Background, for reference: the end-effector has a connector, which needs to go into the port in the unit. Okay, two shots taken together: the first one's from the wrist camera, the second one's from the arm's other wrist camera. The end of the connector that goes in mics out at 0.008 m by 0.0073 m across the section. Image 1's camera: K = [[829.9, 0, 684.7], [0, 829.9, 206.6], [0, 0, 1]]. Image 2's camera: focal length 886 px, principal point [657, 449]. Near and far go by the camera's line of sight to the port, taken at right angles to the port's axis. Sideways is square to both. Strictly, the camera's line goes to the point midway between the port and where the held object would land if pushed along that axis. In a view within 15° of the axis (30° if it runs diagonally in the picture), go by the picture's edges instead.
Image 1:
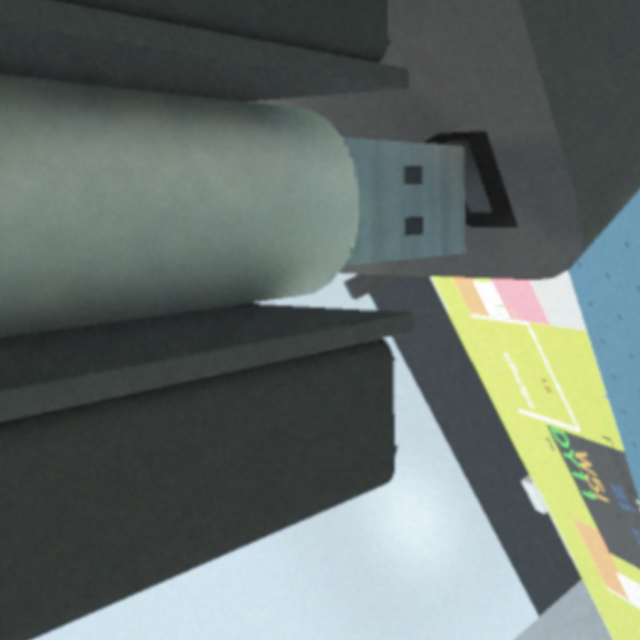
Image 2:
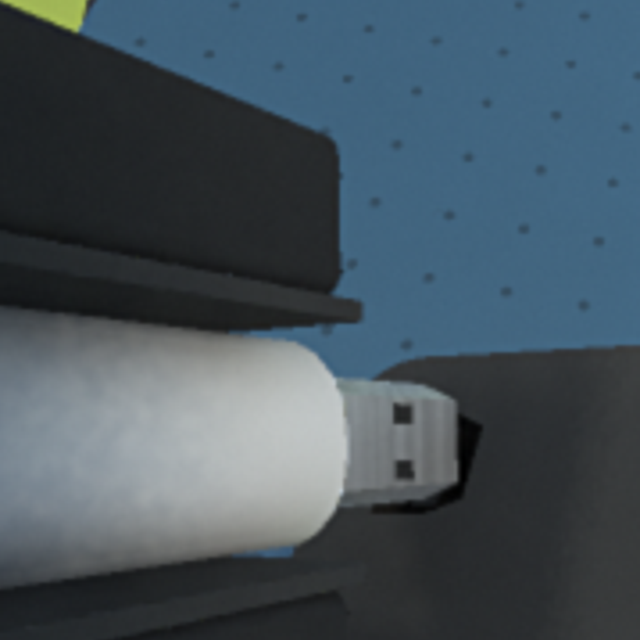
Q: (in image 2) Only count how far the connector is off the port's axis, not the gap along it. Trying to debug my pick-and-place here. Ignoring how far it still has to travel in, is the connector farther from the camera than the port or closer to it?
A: Closer

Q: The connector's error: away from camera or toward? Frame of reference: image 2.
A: Toward the camera.

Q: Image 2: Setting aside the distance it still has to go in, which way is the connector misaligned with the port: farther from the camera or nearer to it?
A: Nearer

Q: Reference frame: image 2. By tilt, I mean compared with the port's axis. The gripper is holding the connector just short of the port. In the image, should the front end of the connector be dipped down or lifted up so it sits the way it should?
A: down

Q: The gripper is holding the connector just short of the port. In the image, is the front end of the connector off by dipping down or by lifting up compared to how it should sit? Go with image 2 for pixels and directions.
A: up

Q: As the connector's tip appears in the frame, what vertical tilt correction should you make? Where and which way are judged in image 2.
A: Tip tilted down
